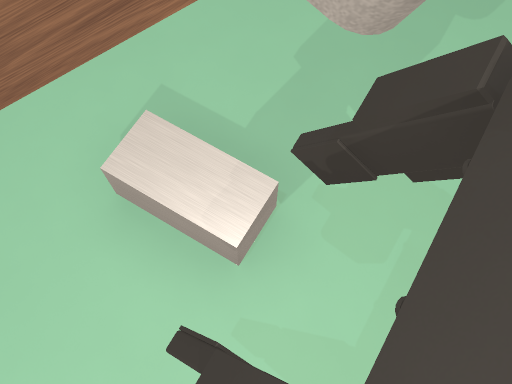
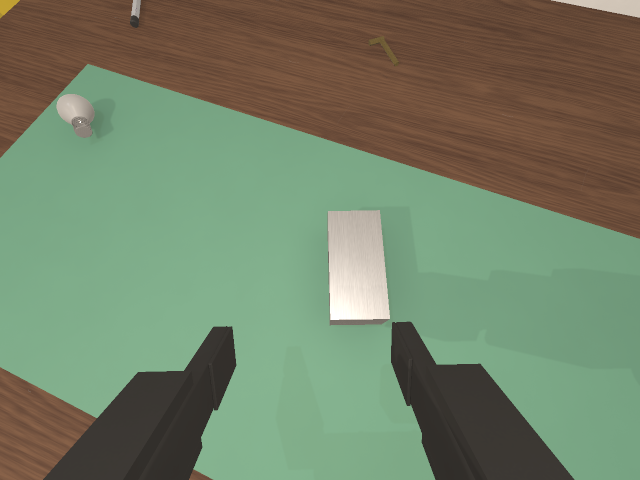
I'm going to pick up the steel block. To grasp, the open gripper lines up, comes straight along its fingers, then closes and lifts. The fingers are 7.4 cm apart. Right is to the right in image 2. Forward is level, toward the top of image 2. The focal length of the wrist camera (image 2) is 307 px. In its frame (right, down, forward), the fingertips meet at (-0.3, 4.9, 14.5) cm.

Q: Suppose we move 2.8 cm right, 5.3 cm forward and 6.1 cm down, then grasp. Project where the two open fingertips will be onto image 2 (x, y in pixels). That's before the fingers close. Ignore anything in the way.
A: (303, 271) and (407, 269)

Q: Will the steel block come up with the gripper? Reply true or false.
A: true

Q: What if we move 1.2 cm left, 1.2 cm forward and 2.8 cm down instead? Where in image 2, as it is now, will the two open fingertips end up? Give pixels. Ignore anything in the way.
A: (229, 326) and (359, 323)

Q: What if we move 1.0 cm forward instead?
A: (236, 324) and (389, 321)

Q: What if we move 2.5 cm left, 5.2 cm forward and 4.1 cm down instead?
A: (221, 265) and (334, 262)
